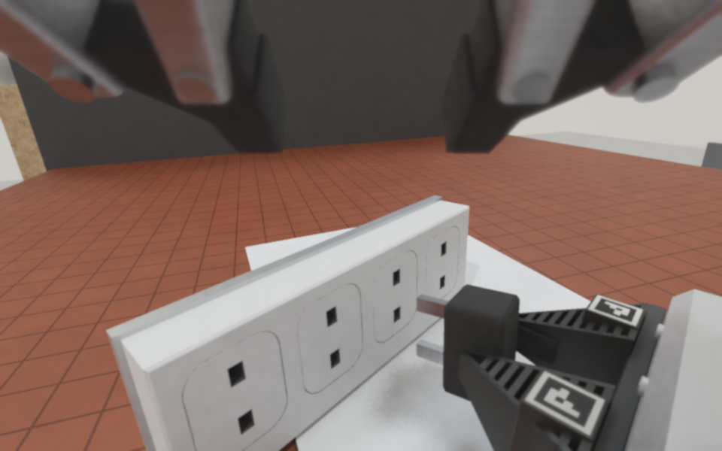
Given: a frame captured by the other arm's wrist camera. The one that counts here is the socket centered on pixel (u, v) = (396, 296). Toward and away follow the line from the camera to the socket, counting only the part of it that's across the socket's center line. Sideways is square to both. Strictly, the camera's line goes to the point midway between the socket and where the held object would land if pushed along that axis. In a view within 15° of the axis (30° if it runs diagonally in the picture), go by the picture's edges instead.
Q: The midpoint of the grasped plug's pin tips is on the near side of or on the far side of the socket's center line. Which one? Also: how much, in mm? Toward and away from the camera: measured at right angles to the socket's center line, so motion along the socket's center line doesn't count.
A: near side, 16.6 mm
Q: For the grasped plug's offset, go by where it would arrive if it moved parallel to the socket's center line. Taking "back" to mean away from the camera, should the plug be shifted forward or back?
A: back
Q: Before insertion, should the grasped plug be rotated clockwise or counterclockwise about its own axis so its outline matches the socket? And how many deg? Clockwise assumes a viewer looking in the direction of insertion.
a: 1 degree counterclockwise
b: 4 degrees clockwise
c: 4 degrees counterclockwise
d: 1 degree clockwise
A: c
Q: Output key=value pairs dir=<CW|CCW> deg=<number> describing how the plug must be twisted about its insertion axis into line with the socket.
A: dir=CCW deg=4
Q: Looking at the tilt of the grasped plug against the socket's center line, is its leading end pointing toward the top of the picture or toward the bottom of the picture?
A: down
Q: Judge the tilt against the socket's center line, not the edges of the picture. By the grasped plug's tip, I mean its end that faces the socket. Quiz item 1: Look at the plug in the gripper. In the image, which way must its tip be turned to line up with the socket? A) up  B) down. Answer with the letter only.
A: A
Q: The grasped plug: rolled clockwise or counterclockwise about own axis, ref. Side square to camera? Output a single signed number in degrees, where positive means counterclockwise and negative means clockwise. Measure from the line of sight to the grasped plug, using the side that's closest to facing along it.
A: 33
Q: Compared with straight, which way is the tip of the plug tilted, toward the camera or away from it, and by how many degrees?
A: Toward the camera, 5°
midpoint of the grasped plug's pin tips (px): (417, 325)
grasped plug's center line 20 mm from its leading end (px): (462, 338)
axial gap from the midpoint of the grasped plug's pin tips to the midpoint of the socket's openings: 26.0 mm
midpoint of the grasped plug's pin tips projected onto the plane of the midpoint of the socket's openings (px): (373, 304)
